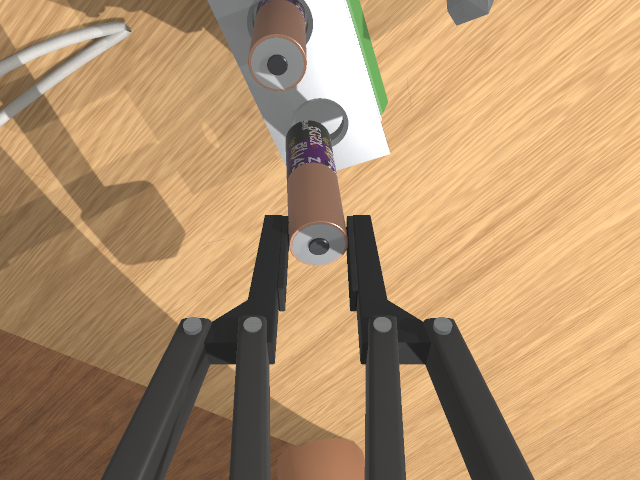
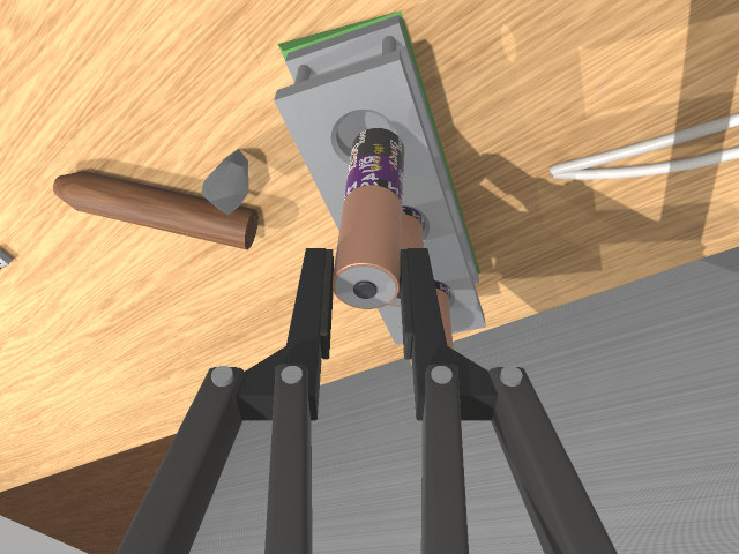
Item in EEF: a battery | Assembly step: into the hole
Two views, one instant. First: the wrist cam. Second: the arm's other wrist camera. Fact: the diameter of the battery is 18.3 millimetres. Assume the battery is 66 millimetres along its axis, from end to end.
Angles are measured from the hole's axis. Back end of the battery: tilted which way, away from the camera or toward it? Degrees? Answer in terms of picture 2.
Away from the camera, 2°
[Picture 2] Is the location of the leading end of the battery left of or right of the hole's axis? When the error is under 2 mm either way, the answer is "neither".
Right
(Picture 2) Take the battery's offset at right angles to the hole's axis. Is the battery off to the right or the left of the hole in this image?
The right
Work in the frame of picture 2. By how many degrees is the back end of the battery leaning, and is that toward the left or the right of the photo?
2°, toward the left.
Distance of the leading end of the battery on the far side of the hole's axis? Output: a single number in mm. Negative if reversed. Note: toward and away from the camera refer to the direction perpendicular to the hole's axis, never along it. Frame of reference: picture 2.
-1.9
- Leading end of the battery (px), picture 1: (307, 140)
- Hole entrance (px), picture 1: (319, 124)
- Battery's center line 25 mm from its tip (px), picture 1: (311, 174)
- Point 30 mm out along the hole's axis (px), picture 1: (322, 165)
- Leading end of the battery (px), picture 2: (378, 150)
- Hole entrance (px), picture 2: (364, 139)
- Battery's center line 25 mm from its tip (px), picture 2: (373, 195)
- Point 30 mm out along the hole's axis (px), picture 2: (361, 189)
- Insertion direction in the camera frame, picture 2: [0.03, -0.70, 0.71]
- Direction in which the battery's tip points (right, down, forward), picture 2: [0.07, -0.72, 0.69]
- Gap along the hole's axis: 9.5 mm
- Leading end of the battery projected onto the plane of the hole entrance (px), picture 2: (378, 135)
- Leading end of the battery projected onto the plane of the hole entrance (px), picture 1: (307, 128)
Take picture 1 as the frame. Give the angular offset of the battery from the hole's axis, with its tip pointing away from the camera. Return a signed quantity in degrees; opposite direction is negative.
1
